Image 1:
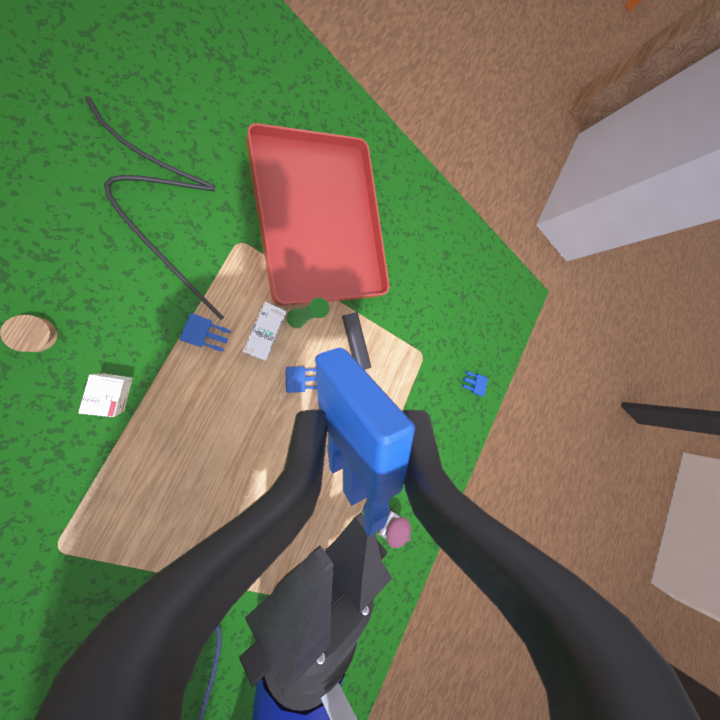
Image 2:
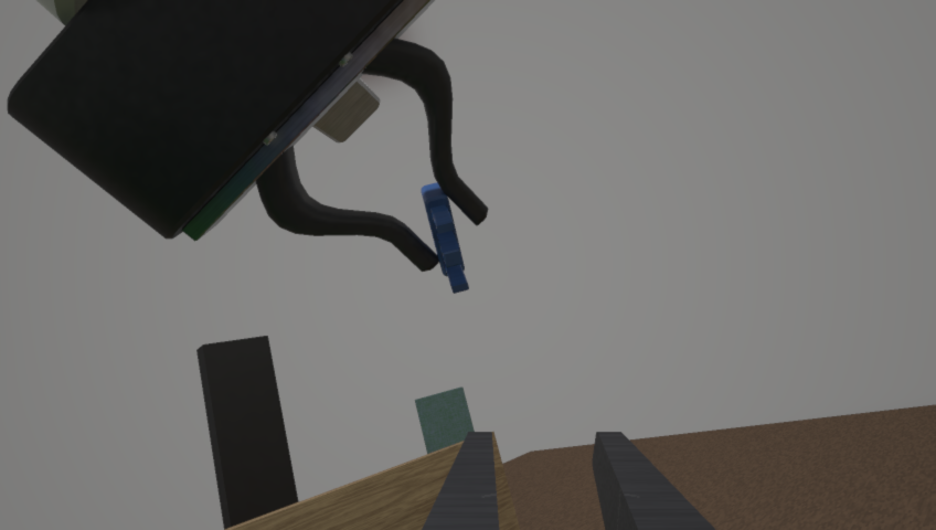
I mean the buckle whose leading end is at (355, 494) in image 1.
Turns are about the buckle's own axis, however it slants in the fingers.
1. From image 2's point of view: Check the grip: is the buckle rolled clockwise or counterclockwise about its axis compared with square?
clockwise
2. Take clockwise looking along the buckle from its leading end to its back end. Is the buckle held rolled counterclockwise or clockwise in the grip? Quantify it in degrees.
clockwise, 30 degrees
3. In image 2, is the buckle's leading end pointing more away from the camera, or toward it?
toward
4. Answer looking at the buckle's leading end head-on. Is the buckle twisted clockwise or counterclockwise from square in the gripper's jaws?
clockwise
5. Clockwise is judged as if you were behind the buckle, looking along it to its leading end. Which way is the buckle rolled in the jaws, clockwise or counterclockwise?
counterclockwise
